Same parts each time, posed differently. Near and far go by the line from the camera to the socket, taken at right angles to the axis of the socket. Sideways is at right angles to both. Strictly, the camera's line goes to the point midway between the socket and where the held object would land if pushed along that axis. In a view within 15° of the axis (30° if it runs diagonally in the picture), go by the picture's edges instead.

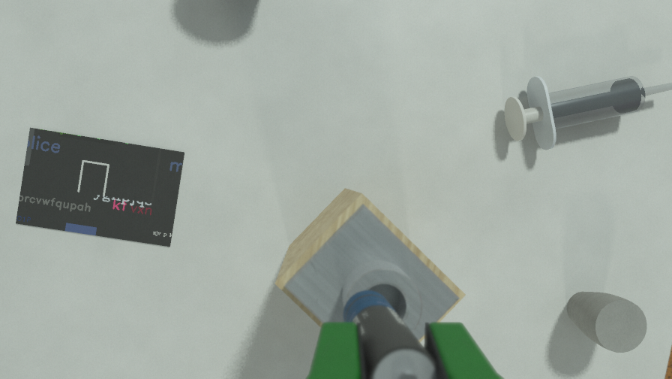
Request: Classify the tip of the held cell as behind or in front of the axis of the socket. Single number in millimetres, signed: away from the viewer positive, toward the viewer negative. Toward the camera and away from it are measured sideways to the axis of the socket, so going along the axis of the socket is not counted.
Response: -4
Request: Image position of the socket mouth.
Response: (383, 307)
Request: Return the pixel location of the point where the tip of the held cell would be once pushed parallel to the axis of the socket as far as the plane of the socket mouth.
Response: (363, 304)

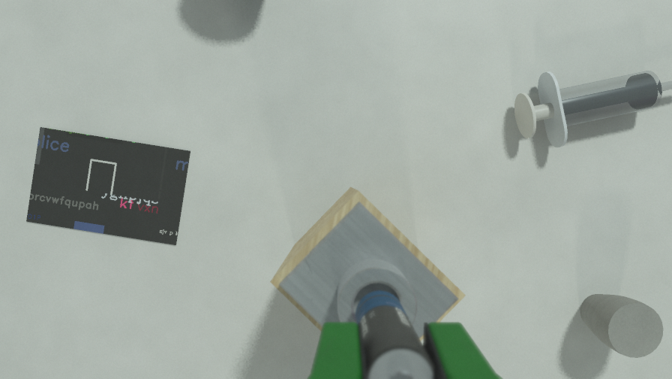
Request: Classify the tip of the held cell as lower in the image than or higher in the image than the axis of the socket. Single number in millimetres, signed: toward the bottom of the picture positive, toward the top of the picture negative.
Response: 0
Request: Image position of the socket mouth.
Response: (377, 307)
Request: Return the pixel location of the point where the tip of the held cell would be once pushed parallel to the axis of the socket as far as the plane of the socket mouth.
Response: (377, 307)

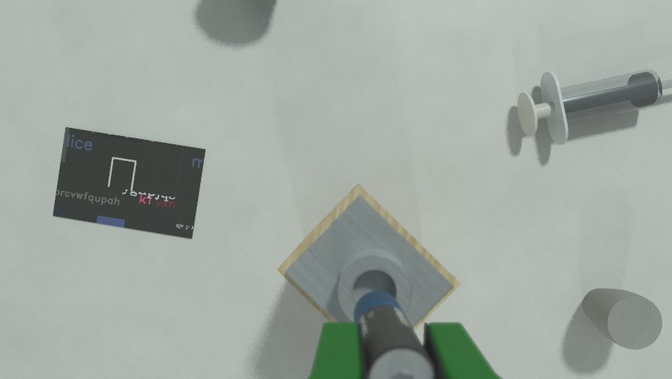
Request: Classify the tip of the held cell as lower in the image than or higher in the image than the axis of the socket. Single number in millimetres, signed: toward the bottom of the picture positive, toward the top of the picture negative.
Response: 2
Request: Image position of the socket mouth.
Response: (374, 292)
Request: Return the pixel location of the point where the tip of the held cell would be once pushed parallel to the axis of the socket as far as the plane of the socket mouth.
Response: (374, 299)

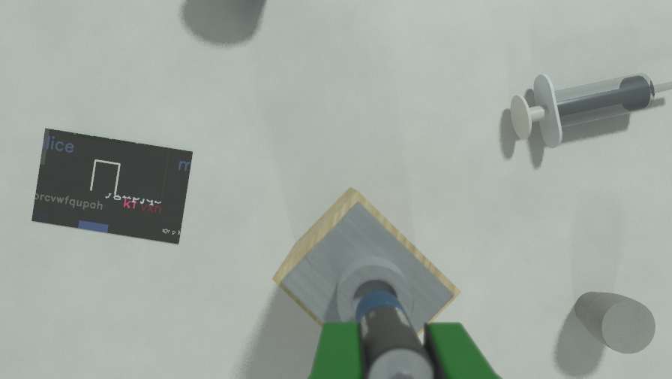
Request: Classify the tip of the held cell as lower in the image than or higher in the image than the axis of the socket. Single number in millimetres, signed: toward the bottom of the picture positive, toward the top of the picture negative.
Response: 0
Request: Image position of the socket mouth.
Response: (375, 302)
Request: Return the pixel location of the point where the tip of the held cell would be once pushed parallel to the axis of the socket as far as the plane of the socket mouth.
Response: (375, 302)

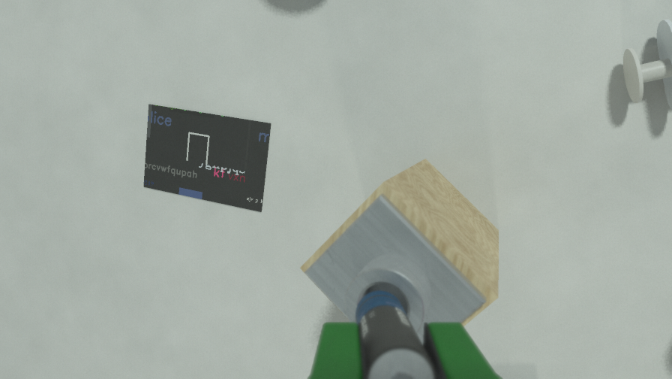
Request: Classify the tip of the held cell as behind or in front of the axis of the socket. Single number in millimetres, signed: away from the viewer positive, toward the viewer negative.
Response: 0
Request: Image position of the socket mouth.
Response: (383, 307)
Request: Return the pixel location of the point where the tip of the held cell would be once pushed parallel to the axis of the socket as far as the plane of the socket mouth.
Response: (383, 308)

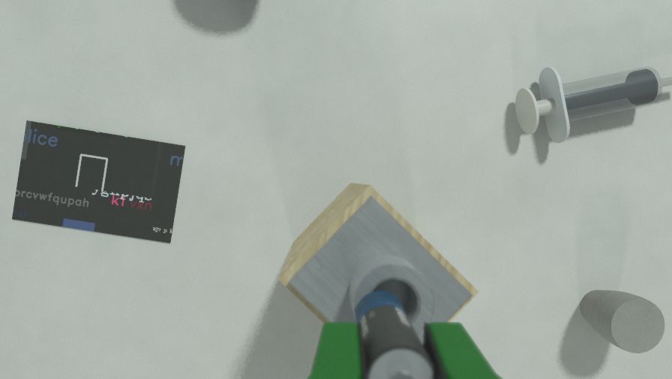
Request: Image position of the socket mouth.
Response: (393, 304)
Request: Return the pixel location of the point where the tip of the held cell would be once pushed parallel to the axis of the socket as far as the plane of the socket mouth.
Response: (378, 311)

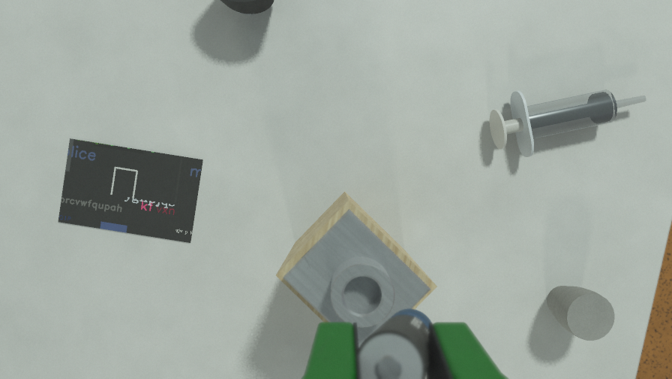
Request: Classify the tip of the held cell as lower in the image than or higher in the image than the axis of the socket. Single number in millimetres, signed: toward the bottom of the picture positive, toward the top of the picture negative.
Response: 0
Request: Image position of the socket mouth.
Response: (362, 295)
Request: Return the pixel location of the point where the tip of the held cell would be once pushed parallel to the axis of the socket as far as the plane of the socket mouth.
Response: (392, 294)

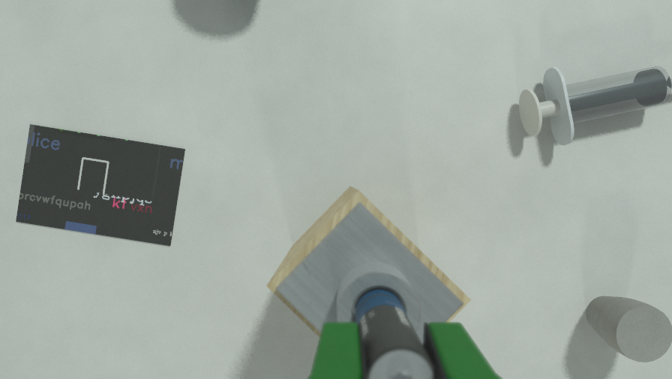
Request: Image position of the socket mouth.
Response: (378, 313)
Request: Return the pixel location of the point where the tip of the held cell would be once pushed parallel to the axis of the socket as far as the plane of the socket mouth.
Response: (379, 313)
